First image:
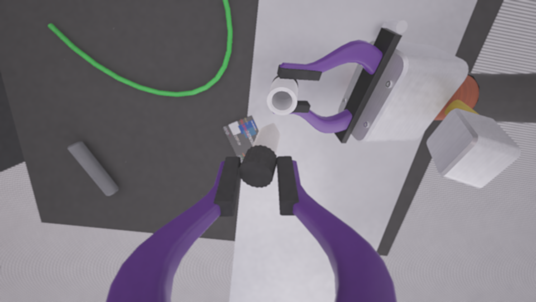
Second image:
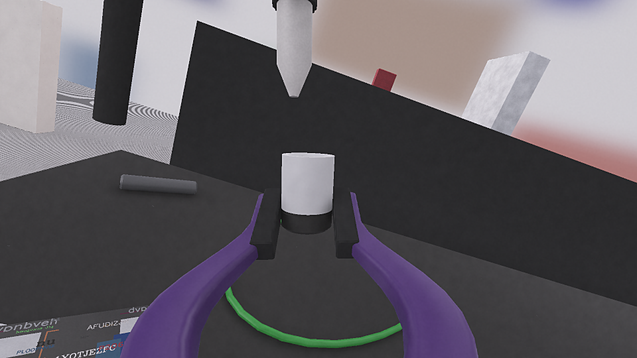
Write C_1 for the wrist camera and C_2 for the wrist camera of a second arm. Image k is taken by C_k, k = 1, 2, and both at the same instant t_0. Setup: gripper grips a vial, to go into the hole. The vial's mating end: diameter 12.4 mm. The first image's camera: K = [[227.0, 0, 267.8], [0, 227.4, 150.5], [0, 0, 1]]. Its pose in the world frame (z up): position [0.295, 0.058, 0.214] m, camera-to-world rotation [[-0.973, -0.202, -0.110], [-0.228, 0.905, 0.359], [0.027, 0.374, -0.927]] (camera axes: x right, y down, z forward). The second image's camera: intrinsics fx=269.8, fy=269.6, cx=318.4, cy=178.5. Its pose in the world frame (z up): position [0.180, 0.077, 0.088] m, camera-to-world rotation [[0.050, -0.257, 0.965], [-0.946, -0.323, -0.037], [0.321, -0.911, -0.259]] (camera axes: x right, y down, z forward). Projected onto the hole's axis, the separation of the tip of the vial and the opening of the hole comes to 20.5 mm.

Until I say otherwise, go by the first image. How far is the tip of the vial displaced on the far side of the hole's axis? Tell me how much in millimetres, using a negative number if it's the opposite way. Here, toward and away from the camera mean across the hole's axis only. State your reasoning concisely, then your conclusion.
The first image: tip at (273, 125), hole at (281, 101)
The second image: tip at (293, 96), hole at (308, 154)
Let g be the gap along the axis, d the offset away from the first image's camera, and s the offset to the right in the first image
s ≈ -2.2 mm
In the first image it looks 14.0 mm out along the axis: 0.43 g + 0.9 d + 0.02 s = 14.0
In the second image it looks 20.6 mm out along the axis: 1.0 g - 0.08 s = 20.6
Solving: g = 20.4 mm, d = 5.8 mm
=> 5.8
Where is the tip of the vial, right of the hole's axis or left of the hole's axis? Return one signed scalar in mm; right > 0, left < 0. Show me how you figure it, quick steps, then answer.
Tip at (273, 125), hole at (281, 101)
Gap along the axis ≈ 20.5 mm
Pushed straight in, it lands at (276, 109)
Its miss has a component of 3.5 px left
Scale that way ≈ 1.56 px/mm
Offset = 3.5 / 1.56 = 2.2 mm
=> -2.2
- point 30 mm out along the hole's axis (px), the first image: (276, 126)
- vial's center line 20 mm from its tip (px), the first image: (266, 145)
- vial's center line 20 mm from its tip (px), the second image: (294, 38)
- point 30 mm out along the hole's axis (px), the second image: (310, 68)
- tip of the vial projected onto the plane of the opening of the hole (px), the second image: (292, 153)
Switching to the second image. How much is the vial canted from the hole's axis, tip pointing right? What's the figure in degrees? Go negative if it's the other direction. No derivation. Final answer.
1
